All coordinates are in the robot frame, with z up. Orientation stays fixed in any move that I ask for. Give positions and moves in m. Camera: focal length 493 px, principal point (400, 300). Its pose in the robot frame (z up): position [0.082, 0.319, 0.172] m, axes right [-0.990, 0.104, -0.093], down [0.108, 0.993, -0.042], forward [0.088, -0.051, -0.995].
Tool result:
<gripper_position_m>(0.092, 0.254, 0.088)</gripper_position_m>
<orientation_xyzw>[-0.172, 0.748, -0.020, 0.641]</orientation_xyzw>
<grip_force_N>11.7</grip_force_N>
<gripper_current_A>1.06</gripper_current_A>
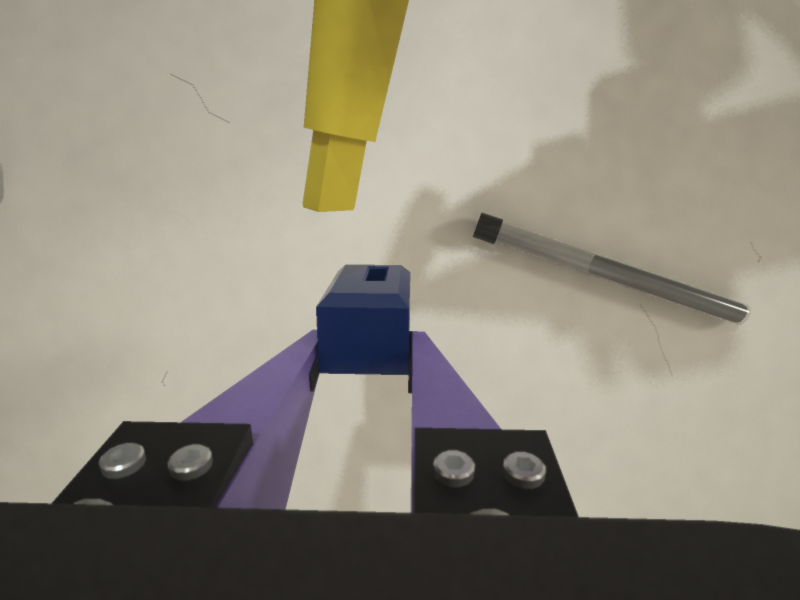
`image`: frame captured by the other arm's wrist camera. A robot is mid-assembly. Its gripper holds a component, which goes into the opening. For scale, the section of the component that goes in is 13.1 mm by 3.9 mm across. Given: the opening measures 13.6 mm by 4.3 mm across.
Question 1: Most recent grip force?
11.7 N
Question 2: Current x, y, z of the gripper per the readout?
(0.092, 0.254, 0.088)
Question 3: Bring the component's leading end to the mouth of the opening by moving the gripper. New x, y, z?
(0.086, 0.266, 0.068)
